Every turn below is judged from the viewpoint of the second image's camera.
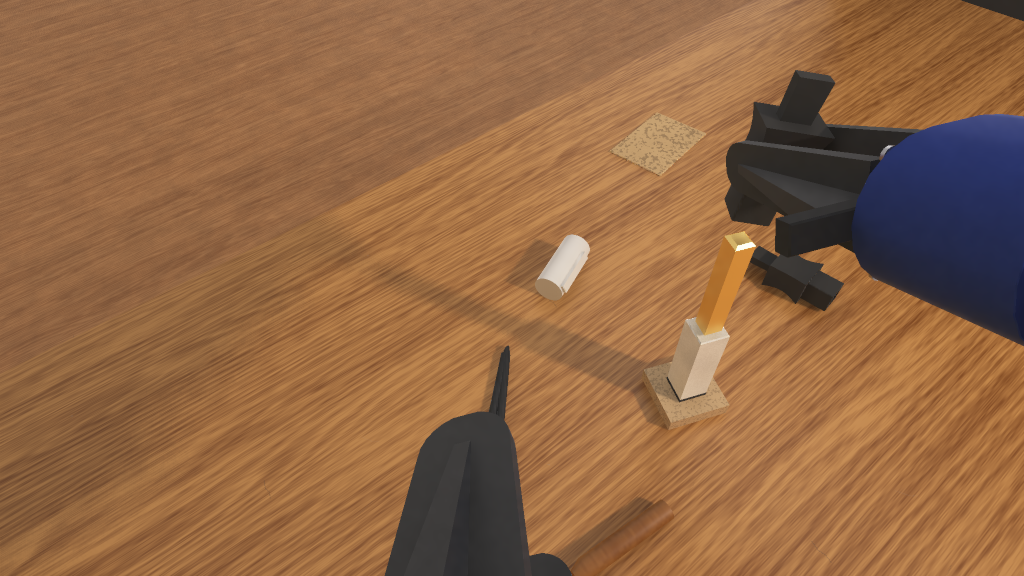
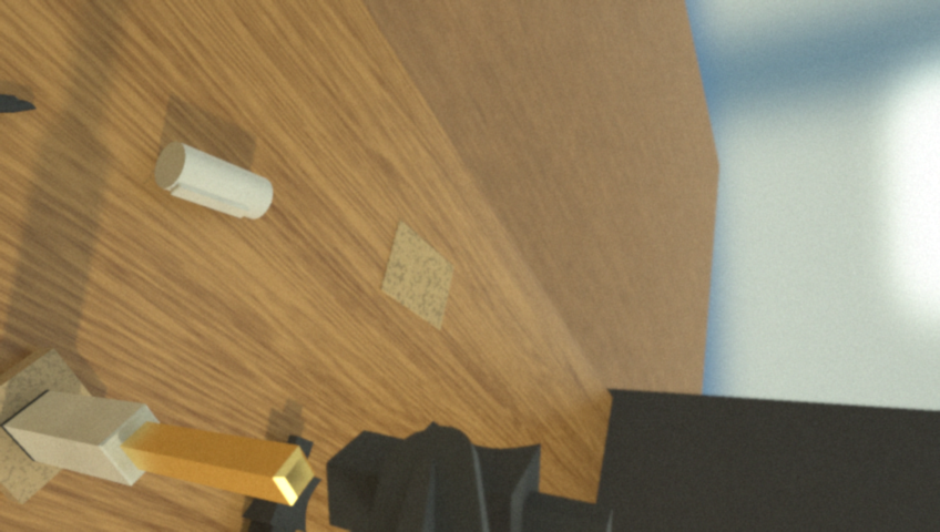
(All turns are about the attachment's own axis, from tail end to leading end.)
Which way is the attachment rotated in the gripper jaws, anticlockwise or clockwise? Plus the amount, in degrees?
clockwise, 21°
